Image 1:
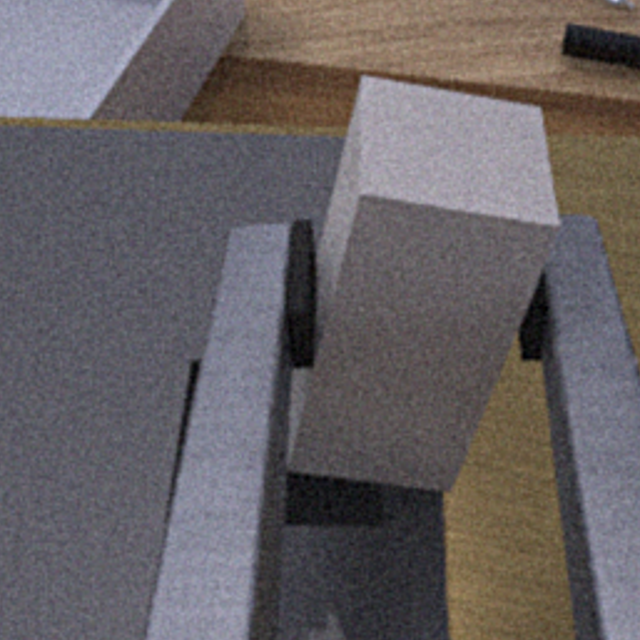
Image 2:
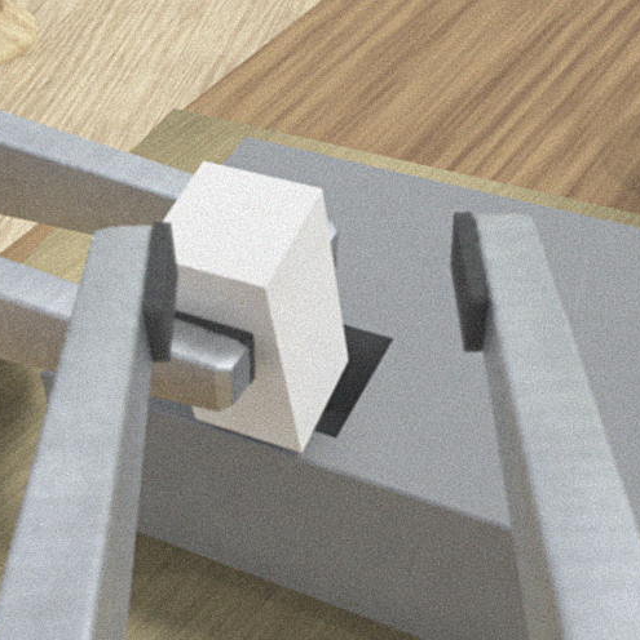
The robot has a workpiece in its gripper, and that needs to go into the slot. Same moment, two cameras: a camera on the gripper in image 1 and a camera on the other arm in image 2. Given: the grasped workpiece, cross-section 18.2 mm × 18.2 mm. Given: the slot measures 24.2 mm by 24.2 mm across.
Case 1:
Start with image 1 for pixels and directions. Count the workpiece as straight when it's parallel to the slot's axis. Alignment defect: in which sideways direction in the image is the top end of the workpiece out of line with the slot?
Right
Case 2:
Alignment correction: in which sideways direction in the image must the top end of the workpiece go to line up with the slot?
Left
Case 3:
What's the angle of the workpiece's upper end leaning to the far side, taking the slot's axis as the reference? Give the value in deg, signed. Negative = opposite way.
-1
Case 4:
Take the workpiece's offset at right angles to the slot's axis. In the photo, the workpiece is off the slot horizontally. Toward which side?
The right side
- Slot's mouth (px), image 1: (284, 438)
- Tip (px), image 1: (370, 417)
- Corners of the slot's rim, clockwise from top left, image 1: (191, 359), (389, 364), (390, 527), (165, 522)
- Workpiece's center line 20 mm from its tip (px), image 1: (410, 293)
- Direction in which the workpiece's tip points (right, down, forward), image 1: [-0.22, 0.73, 0.65]
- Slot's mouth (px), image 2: (298, 365)
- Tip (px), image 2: (272, 389)
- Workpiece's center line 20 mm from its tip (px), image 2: (254, 310)
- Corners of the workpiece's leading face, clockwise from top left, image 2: (246, 331), (347, 360), (301, 452), (196, 418)
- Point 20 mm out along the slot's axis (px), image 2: (293, 274)
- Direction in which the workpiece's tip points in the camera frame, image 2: [0.12, 0.66, 0.74]
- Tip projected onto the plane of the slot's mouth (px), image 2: (274, 405)
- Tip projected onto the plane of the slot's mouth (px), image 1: (369, 439)
